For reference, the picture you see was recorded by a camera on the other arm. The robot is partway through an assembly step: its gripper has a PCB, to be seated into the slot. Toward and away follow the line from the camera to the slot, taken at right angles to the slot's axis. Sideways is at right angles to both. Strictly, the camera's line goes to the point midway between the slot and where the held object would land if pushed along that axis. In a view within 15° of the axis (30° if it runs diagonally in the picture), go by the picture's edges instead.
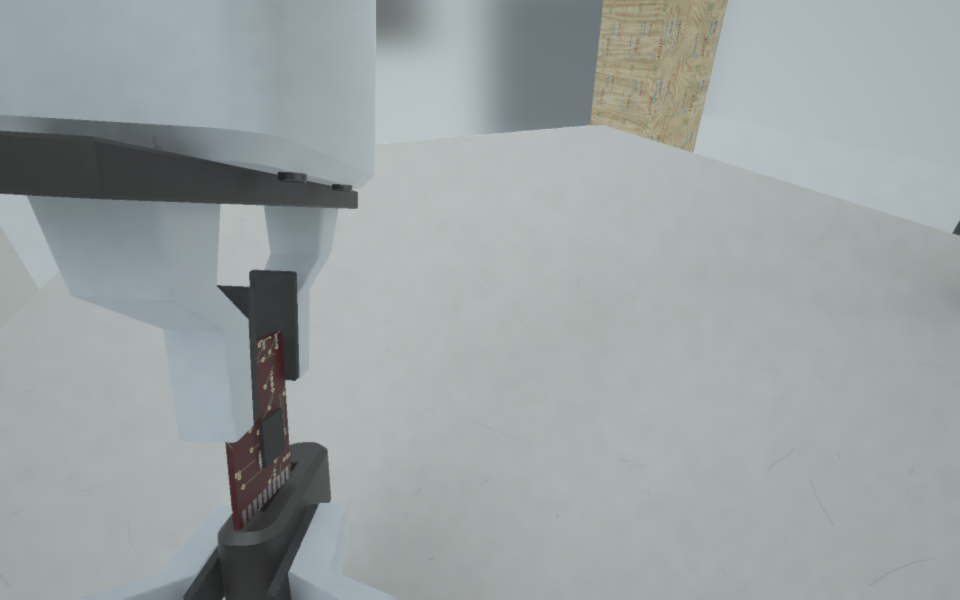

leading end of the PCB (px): [265, 500]
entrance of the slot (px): [279, 484]
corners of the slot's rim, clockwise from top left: [290, 462], [298, 462], [265, 511], [256, 511]
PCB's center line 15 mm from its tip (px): [260, 445]
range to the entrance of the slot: 14.1 cm
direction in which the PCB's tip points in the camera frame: [-0.02, 0.98, 0.19]
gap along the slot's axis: 1.4 mm
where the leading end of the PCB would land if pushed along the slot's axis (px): [265, 506]
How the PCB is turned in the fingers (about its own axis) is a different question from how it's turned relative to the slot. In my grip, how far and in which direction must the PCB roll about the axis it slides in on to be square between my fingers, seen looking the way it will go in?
9° counterclockwise
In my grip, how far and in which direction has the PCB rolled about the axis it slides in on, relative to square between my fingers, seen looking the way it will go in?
9° clockwise
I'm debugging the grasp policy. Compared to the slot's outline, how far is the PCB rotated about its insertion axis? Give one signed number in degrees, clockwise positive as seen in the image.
9°
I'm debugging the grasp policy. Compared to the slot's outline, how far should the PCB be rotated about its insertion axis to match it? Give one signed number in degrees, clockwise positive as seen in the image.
-9°
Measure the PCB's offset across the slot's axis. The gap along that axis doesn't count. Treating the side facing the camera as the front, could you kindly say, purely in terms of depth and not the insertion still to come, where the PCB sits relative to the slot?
In front of it
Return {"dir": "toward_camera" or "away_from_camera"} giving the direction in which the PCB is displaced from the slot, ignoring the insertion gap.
{"dir": "toward_camera"}
